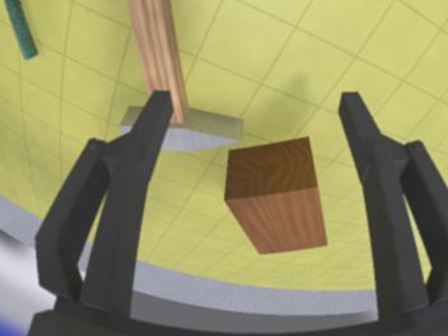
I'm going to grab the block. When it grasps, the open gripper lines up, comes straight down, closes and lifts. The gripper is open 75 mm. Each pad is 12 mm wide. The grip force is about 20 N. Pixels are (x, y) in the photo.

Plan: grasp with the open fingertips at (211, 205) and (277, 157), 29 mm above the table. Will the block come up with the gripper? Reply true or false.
false
